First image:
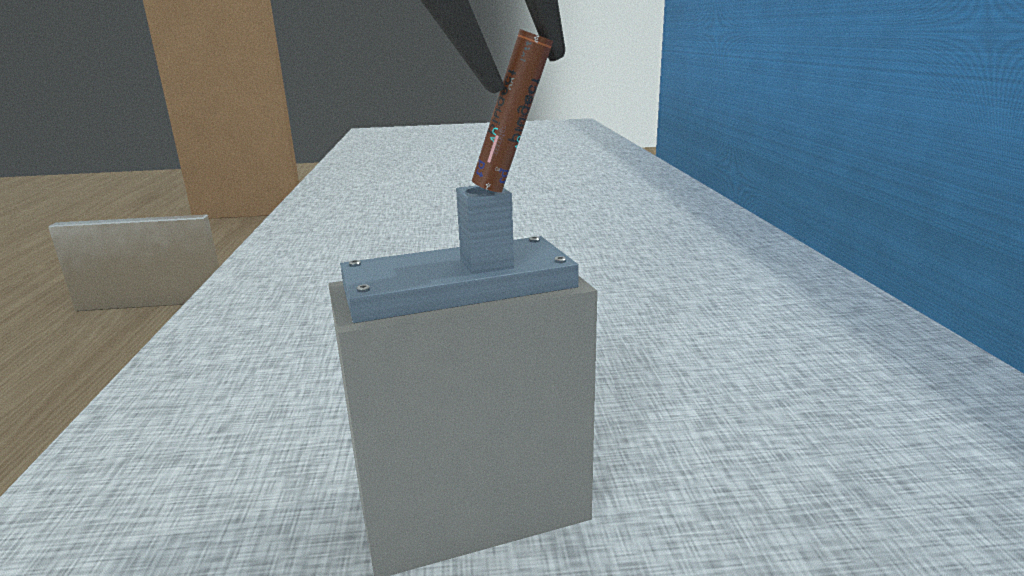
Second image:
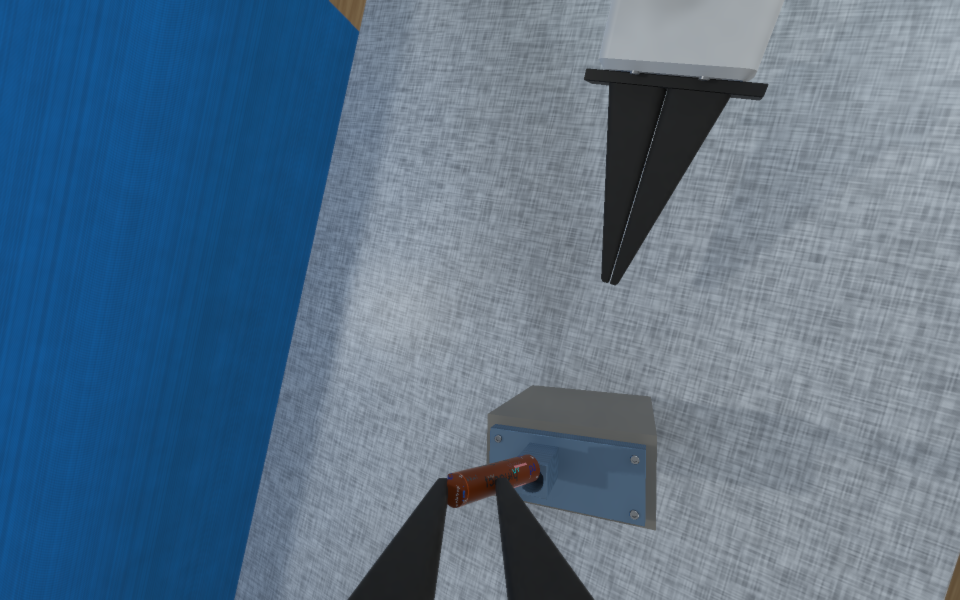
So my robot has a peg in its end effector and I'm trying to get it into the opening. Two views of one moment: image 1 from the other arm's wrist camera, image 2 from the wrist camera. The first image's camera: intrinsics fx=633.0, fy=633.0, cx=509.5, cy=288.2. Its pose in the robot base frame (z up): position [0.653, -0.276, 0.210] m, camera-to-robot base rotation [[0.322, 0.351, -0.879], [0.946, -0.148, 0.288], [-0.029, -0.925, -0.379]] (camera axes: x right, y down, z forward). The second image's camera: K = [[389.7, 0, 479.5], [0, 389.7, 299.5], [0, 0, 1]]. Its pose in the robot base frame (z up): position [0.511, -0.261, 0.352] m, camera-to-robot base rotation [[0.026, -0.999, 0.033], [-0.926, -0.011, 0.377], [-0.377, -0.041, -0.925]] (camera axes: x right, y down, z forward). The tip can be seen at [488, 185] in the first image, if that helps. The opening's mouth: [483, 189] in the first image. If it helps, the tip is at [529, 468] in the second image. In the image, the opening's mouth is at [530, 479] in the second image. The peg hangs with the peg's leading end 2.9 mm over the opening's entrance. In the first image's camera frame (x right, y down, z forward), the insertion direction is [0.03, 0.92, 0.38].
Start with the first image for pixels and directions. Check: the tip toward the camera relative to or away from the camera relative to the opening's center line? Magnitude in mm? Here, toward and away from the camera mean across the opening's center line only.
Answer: Toward, 6.4 mm

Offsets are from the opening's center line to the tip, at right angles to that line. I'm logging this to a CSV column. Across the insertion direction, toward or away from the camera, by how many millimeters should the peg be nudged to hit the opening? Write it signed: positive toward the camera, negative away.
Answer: -6.4

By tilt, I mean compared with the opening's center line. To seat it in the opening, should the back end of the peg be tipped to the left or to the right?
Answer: left
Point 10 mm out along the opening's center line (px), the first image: [482, 163]
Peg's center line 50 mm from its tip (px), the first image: [533, 47]
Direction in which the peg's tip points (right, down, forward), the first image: [-0.32, 0.88, 0.36]
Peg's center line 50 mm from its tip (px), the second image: [460, 488]
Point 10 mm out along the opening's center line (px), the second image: [525, 487]
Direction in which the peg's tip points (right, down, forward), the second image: [0.66, 0.15, 0.74]
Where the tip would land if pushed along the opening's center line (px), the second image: [530, 466]
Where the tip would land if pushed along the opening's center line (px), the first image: [488, 193]
